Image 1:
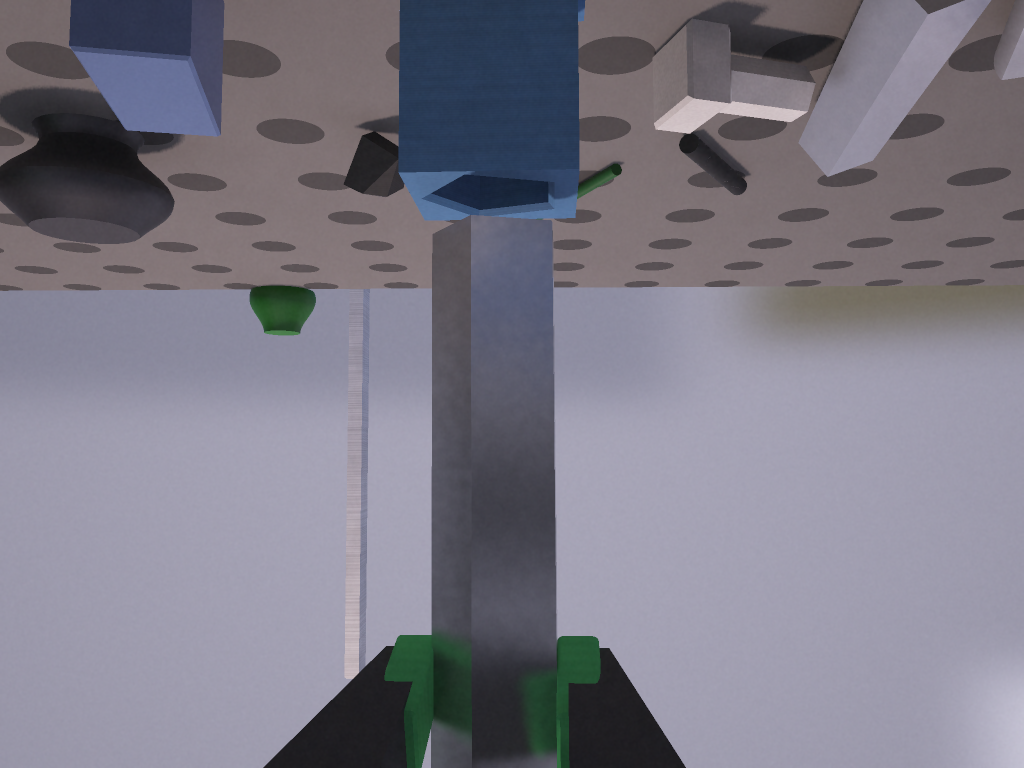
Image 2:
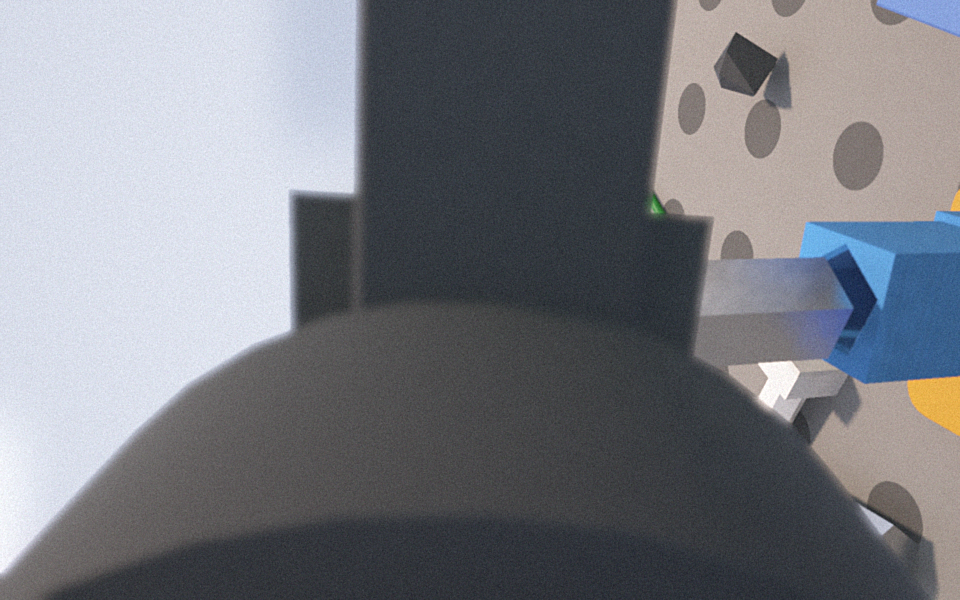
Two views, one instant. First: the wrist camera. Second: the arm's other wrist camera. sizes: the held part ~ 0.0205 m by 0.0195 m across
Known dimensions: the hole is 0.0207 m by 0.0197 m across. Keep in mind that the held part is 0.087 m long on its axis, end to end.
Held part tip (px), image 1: (498, 232)
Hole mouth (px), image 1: (494, 197)
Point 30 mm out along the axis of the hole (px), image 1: (494, 379)
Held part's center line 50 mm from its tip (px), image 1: (500, 547)
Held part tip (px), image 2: (814, 307)
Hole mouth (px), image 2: (834, 299)
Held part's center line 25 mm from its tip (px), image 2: (708, 312)
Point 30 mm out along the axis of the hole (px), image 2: (709, 304)
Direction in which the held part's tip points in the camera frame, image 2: [0.95, -0.04, 0.30]
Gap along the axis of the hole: 6.6 mm
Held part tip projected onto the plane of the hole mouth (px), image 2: (841, 306)
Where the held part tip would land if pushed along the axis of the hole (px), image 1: (498, 192)

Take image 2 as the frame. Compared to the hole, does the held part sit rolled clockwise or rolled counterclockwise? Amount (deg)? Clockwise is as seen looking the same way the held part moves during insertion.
Counterclockwise, 1 deg

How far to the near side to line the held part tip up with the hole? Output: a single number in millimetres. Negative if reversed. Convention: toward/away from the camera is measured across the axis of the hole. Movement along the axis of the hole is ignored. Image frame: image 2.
-1.9

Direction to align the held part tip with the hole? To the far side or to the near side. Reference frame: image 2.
Far side

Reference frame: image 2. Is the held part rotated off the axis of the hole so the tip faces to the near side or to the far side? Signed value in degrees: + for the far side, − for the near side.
0

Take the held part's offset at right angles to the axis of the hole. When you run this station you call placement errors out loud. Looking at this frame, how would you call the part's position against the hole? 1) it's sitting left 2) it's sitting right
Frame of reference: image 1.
2

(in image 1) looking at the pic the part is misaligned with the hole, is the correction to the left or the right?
to the left
